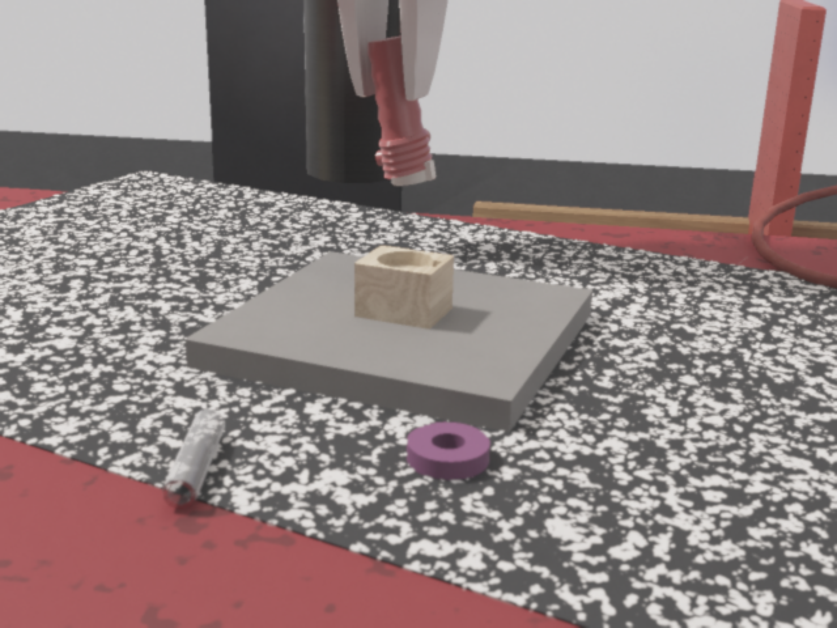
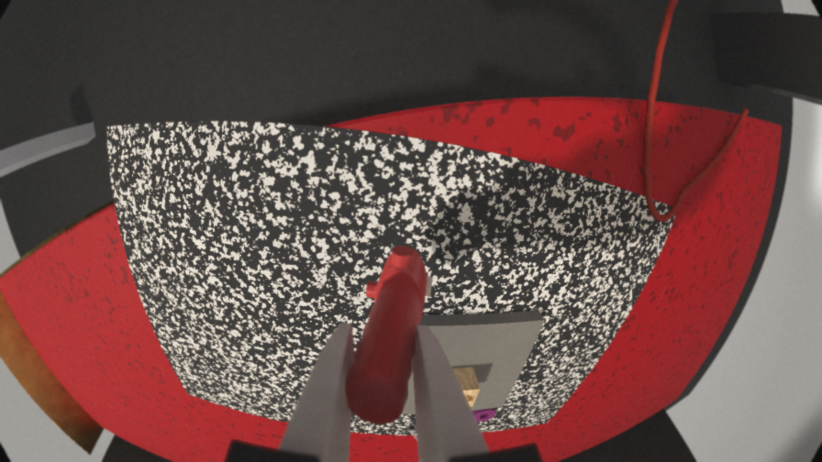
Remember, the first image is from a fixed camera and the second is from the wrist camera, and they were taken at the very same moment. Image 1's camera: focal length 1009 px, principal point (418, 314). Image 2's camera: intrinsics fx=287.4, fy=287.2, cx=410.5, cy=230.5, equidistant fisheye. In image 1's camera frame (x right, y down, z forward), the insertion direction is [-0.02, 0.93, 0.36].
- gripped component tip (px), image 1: (411, 181)
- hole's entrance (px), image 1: (405, 259)
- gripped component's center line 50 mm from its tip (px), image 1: (394, 78)
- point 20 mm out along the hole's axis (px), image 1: (405, 208)
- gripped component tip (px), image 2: (405, 277)
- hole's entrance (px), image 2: (456, 399)
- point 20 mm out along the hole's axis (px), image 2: (460, 422)
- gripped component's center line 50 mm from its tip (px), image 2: (384, 358)
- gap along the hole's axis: 1.8 mm
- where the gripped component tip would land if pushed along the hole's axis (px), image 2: (405, 275)
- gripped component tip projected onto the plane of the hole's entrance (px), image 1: (411, 184)

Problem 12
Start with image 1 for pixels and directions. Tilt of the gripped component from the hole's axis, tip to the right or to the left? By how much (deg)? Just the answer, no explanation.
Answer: right, 10°

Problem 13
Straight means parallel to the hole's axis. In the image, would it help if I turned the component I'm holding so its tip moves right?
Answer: No

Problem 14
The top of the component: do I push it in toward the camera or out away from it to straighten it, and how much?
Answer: In toward the camera, 4 degrees

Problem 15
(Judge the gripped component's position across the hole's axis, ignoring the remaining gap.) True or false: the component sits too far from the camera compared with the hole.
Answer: True

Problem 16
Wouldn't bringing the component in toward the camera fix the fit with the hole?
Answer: Yes
